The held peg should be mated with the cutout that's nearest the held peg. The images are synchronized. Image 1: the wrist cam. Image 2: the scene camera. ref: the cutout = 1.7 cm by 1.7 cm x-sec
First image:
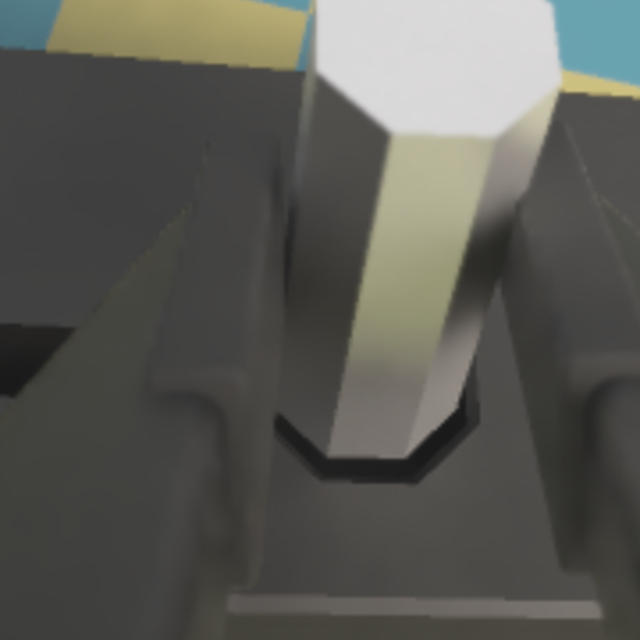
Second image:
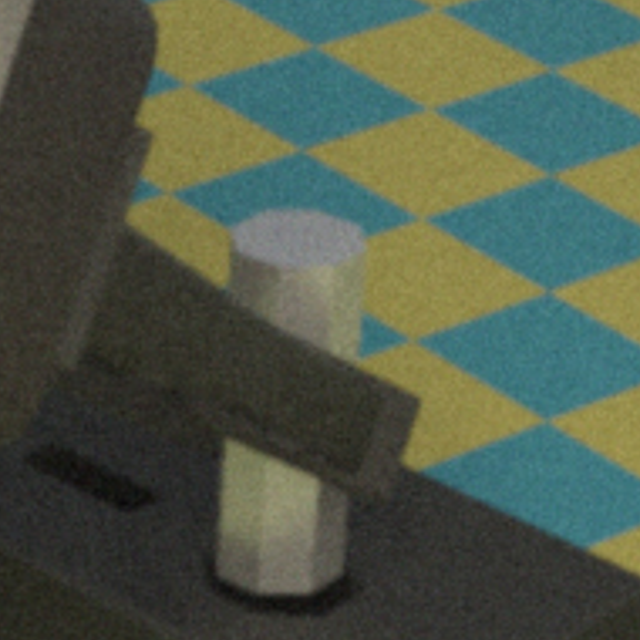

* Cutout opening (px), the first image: x=365, y=376
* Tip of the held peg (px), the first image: x=363, y=373
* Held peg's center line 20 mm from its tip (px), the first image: x=393, y=239
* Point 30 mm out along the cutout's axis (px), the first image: x=436, y=166
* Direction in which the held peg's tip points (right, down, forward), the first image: [-0.14, 0.61, 0.78]
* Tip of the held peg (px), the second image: x=277, y=562
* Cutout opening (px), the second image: x=282, y=572
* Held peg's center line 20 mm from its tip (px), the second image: x=286, y=413
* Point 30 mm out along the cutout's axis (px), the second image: x=307, y=353
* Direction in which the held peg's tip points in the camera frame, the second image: [-0.01, 0.85, 0.52]
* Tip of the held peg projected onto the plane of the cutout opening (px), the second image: x=275, y=573
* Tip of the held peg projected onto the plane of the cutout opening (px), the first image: x=360, y=382
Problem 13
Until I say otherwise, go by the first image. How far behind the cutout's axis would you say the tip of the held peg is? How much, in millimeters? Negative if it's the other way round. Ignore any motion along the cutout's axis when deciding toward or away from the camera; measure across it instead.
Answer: -0.8
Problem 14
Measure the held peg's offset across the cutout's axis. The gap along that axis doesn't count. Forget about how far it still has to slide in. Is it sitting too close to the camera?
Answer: Yes
